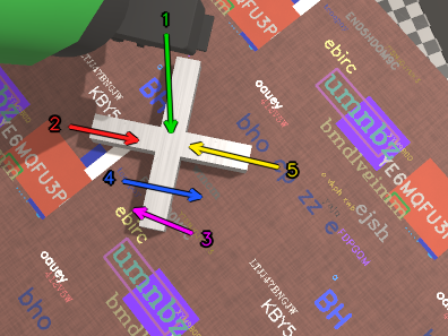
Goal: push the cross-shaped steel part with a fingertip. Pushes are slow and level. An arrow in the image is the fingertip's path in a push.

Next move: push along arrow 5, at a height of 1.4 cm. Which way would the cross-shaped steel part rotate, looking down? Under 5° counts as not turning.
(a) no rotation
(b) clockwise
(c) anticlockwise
a

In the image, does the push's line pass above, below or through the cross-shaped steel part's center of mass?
Through it

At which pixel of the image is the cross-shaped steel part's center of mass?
(171, 143)

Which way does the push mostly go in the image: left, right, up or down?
left

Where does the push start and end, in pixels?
From (277, 167) to (191, 146)
